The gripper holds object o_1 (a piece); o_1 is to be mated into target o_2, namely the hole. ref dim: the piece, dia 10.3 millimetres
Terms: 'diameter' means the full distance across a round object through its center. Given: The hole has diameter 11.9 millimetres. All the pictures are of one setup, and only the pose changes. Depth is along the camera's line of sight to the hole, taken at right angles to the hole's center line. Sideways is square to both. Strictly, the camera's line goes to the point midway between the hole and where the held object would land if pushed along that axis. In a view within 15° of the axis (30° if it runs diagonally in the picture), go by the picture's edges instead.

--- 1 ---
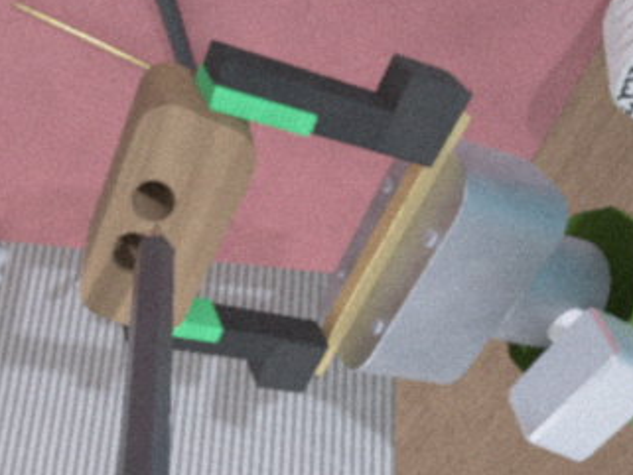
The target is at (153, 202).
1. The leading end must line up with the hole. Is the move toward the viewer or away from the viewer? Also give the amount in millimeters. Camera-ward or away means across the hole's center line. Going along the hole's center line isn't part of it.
toward, 2.3 mm
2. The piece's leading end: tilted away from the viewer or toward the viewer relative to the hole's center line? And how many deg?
toward, 2°

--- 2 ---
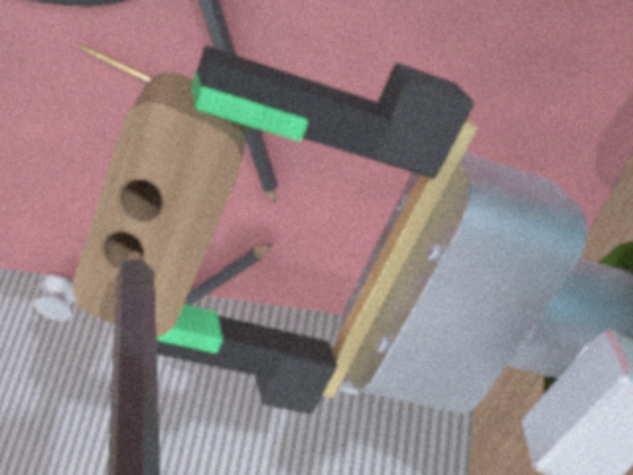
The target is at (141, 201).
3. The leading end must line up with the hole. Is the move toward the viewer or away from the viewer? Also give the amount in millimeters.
toward, 8.7 mm

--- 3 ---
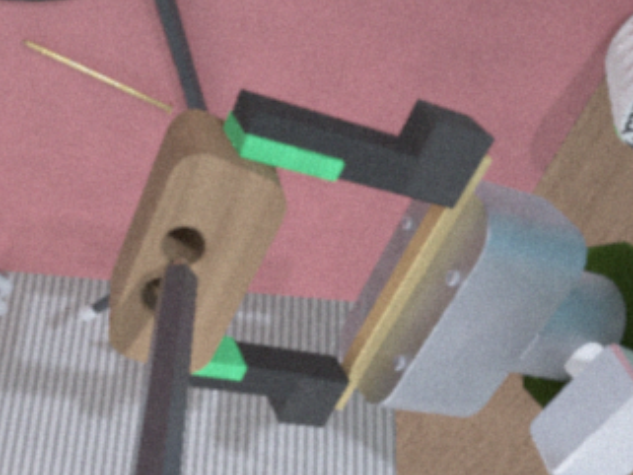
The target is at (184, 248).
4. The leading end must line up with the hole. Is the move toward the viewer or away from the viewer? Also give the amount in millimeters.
toward, 1.3 mm
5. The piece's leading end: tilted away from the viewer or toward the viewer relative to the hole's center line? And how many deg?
away, 1°

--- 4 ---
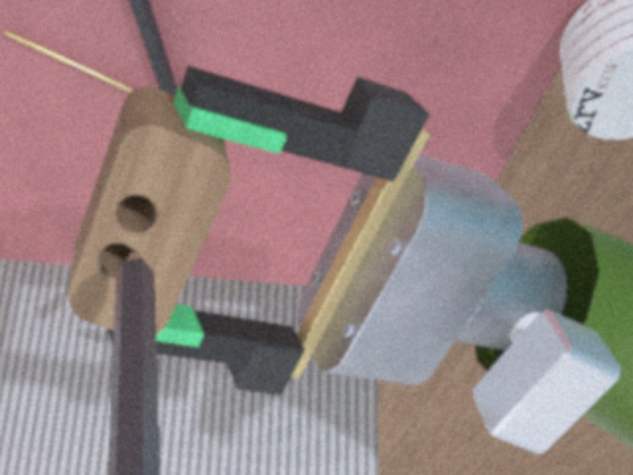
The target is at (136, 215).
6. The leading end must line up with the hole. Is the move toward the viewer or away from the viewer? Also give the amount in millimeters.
toward, 0.1 mm
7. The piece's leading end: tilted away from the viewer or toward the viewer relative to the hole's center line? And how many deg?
0°

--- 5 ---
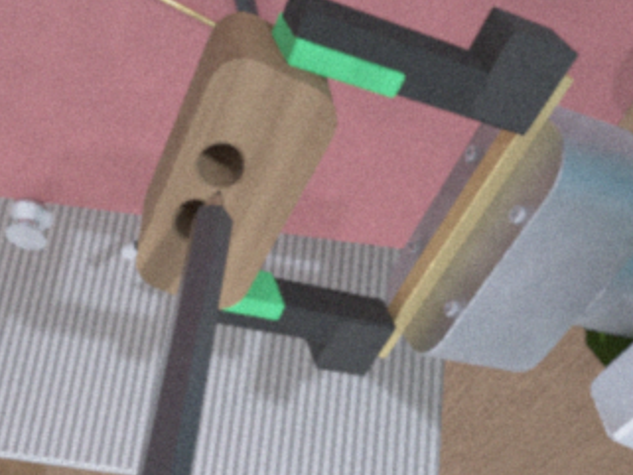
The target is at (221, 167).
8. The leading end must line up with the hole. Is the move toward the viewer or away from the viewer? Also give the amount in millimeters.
toward, 6.0 mm
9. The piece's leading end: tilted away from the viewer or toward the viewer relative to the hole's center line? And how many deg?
toward, 5°

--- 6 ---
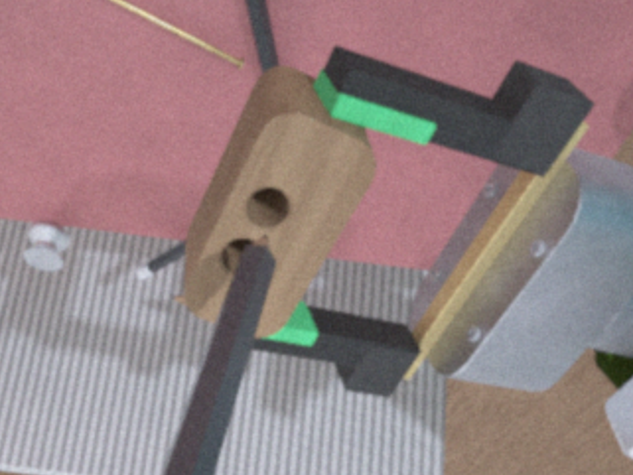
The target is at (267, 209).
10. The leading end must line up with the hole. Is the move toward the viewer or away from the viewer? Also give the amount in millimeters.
toward, 2.3 mm

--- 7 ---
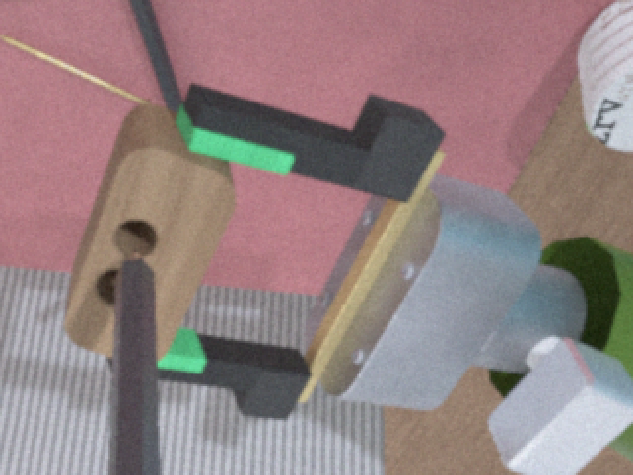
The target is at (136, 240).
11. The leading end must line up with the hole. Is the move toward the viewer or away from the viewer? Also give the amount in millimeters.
0.0 mm
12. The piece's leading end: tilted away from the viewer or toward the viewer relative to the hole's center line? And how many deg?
0°

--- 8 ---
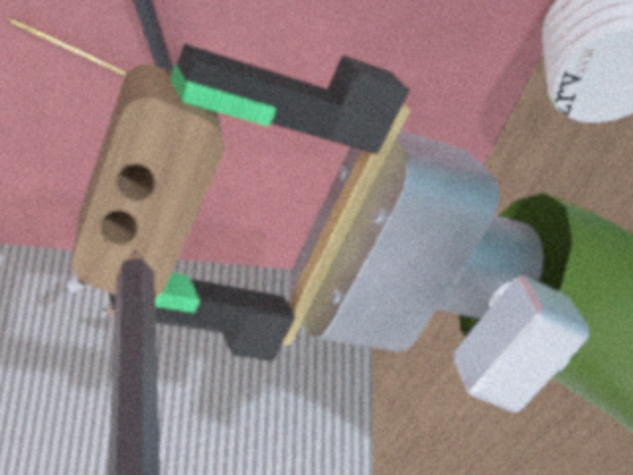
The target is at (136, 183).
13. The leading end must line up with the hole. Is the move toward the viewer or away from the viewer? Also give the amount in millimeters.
0.0 mm
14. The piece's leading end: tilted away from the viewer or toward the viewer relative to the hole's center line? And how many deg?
0°
